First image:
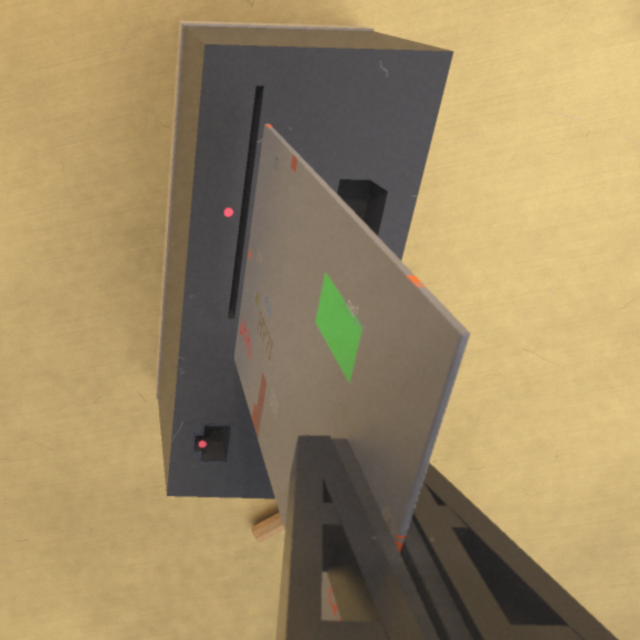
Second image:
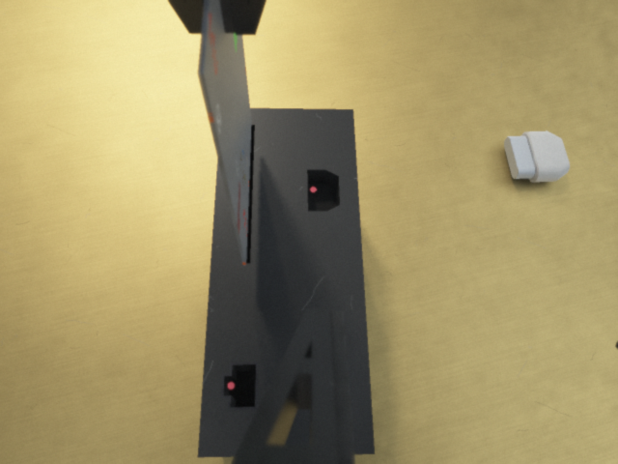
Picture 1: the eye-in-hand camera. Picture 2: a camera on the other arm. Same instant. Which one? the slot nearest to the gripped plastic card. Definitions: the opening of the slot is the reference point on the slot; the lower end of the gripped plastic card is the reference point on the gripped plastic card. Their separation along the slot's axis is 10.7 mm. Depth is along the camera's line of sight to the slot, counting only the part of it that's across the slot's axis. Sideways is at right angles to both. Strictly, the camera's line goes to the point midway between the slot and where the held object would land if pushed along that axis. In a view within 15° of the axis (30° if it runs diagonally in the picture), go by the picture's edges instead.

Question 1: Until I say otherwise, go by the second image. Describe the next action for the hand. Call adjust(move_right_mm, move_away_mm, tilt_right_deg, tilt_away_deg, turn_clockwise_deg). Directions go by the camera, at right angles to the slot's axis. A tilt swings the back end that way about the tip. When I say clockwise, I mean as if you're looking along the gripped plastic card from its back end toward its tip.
adjust(0.8, 5.0, 0, 0, 0)
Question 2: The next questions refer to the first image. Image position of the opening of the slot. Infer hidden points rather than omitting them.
(244, 212)
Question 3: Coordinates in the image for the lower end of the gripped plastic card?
(249, 250)
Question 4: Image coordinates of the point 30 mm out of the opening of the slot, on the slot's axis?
(270, 264)
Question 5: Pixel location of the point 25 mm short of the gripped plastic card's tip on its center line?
(273, 301)
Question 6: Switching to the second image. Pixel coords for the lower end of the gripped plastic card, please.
(247, 188)
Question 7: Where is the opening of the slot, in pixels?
(250, 189)
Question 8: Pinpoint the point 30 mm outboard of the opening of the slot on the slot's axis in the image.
(243, 141)
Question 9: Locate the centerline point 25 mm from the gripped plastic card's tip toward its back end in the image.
(241, 146)
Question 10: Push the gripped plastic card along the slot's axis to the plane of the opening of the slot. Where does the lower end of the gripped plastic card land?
(249, 202)
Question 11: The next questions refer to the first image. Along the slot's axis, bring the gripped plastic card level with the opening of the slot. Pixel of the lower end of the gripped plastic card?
(241, 233)
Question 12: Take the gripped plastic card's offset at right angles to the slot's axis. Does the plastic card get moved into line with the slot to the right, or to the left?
right
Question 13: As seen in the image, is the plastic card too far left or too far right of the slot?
Too far left
